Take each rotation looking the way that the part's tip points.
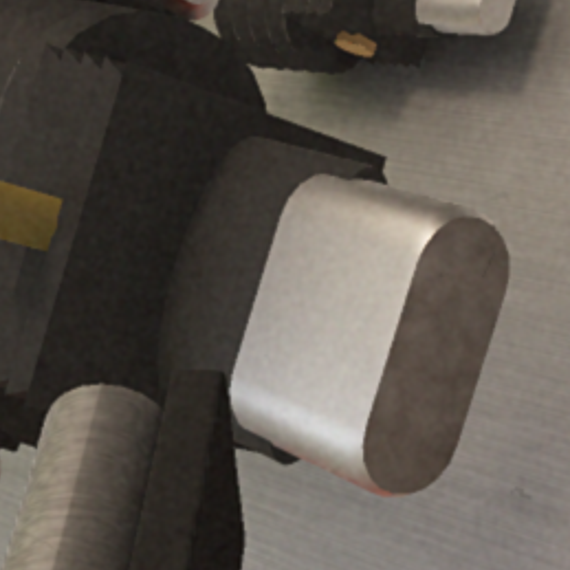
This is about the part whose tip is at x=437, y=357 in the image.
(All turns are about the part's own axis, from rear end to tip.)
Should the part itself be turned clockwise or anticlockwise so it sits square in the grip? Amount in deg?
anticlockwise, 8.7 degrees
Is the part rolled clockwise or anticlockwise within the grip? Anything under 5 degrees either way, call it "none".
clockwise
